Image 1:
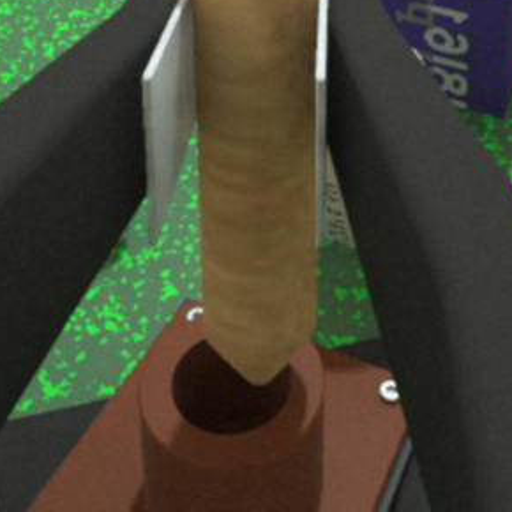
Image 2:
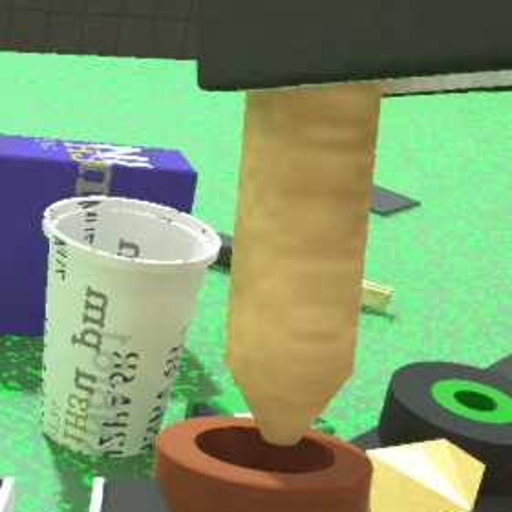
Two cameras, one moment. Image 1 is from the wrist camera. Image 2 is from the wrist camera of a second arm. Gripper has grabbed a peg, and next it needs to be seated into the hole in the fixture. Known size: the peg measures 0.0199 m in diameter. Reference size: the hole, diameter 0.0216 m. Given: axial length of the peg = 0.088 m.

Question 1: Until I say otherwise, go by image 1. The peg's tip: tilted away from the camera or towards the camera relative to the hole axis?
Towards
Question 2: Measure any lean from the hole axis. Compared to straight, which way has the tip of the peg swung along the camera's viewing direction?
Toward the camera
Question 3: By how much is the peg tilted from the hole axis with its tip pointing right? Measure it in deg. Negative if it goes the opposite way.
0
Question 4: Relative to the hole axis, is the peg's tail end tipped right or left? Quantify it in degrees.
0°
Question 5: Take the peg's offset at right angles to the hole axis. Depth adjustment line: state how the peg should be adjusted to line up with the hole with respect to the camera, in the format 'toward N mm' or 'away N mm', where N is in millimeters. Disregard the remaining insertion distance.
toward 0.8 mm
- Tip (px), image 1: (259, 373)
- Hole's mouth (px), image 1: (232, 379)
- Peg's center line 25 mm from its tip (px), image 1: (259, 257)
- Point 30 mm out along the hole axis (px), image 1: (229, 246)
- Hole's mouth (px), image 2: (264, 448)
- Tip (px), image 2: (281, 440)
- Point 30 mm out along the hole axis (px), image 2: (291, 254)
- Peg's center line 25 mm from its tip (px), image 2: (295, 280)
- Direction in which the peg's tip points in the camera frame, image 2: [-0.07, 0.98, 0.19]
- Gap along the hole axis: 0.3 mm
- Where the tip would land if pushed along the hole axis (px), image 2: (280, 442)
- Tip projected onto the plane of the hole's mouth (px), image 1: (259, 374)
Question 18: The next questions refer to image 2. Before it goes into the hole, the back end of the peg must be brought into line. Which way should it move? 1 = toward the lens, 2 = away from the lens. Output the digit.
1
